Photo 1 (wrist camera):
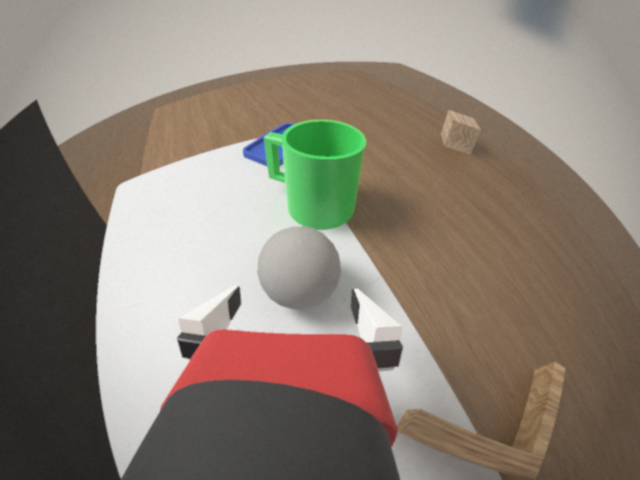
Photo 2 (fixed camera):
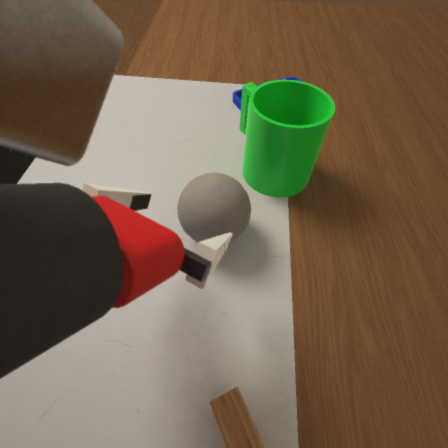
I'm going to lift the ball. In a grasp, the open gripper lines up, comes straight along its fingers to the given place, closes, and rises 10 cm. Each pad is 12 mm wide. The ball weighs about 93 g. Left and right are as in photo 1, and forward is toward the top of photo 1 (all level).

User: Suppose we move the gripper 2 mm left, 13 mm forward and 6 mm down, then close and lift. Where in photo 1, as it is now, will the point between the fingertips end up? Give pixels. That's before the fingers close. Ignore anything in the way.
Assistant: (293, 283)

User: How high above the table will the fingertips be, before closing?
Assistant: 60 mm

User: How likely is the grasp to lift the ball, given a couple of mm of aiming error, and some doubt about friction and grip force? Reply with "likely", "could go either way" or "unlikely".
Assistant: unlikely
